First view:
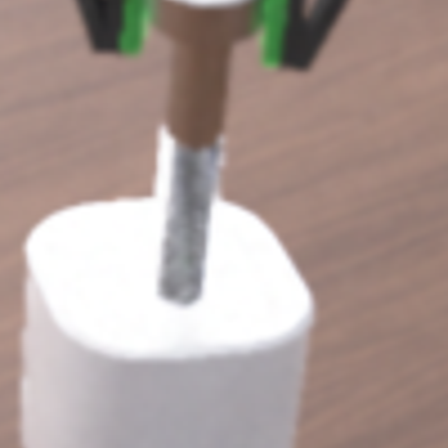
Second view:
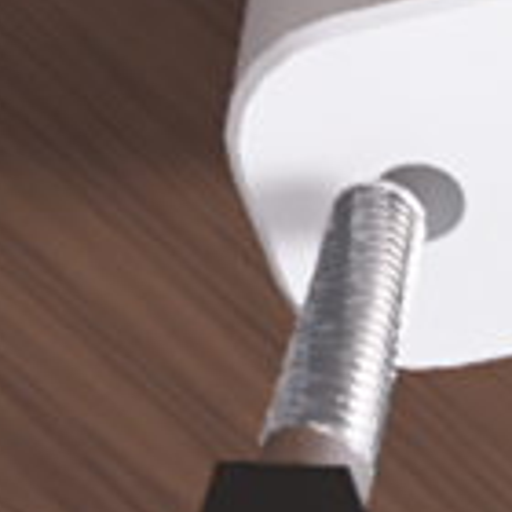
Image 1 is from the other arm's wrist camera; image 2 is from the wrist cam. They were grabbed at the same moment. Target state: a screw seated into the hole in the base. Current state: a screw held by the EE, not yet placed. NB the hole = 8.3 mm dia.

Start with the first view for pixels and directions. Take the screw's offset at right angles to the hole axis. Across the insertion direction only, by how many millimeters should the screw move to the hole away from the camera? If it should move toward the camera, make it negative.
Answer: +3.1 mm
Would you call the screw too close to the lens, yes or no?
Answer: Yes
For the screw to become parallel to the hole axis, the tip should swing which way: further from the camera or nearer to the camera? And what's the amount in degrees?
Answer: Nearer, 8°
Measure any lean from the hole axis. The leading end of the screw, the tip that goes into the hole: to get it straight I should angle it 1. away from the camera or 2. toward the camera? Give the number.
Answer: 2
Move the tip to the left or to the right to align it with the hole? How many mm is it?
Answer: Right, 0.2 mm
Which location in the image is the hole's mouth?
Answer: [180, 292]
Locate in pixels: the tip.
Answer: [178, 289]
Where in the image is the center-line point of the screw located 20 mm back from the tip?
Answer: [189, 176]
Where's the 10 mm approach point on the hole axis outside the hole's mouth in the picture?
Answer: [186, 232]
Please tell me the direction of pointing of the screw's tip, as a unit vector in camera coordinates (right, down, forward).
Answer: [-0.01, 0.70, 0.71]
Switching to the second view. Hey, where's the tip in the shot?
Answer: [378, 217]
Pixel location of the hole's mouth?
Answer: [416, 203]
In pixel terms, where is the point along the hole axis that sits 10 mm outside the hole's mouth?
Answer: [417, 284]
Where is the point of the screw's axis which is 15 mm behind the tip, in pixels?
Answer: [345, 343]
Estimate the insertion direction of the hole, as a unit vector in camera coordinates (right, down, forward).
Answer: [0.08, -0.42, 0.91]
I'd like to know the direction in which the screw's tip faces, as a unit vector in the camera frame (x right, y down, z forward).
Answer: [0.23, -0.40, 0.89]
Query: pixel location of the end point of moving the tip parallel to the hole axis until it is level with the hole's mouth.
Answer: [379, 198]
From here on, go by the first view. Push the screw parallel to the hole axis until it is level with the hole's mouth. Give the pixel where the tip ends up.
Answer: [177, 304]
